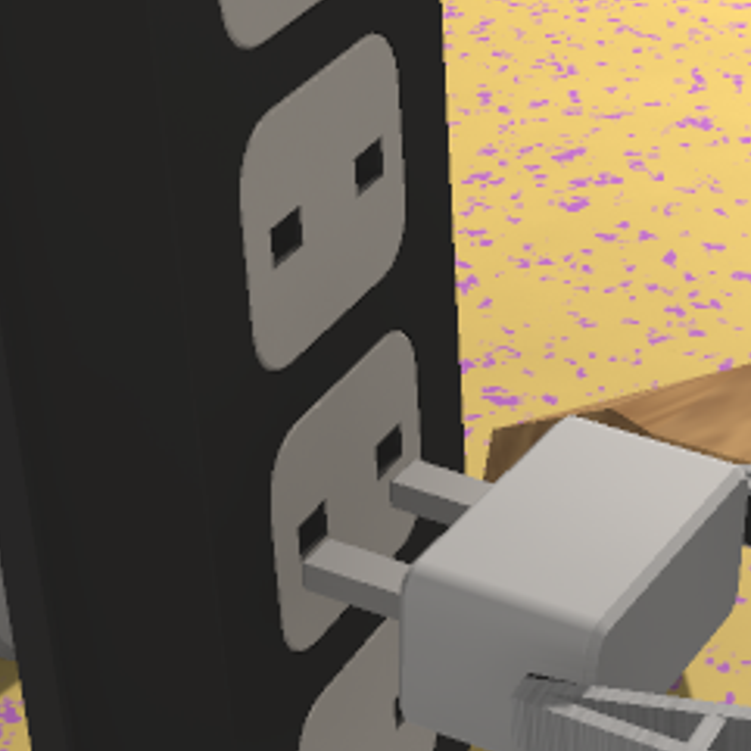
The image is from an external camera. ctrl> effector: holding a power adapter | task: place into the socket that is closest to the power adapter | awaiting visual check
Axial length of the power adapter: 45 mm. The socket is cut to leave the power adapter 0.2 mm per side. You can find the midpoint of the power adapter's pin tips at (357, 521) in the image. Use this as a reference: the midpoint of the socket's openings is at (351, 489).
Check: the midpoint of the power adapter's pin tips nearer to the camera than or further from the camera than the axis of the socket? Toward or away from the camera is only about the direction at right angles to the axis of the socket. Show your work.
Leading end at (357, 521), socket at (351, 489)
Gap along the axis ≈ 4.8 mm
Pushed straight in, it lands at (324, 514)
Its miss has a component of 22.0 px nearer to the camera
Scale that way ≈ 3.28 px/mm
Offset = 22.0 / 3.28 = 6.7 mm
Answer: nearer
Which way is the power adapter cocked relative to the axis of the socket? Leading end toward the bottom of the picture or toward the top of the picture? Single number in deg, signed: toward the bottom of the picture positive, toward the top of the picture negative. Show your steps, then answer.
Leading end at (357, 521)
30 mm back along its center line: (565, 588)
If it were straight, that would be at (572, 566)
The difference has a component of 22.7 px toward the bottom of the picture
At about 7.97 px/mm, that's 22.7 / 7.97 = 2.8 mm
Its back end leans asin(2.8 / 30) = 5° that way, so its leading end points toward the top of the picture
Answer: -5
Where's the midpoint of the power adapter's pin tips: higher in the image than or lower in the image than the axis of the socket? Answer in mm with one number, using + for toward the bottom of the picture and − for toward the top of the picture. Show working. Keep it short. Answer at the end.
Leading end at (357, 521), socket at (351, 489)
Gap along the axis ≈ 4.8 mm
Pushed straight in, it lands at (324, 514)
Its miss has a component of 29.6 px toward the bottom of the picture
Scale that way ≈ 7.67 px/mm
Offset = 29.6 / 7.67 = 3.9 mm
Answer: 3.9
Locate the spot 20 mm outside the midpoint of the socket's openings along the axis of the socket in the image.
(490, 518)
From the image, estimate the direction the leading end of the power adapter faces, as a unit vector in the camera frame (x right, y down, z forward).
[-0.91, -0.30, 0.30]
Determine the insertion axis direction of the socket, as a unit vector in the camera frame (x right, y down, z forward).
[-0.93, -0.21, 0.29]
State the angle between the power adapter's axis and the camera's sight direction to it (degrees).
65 deg
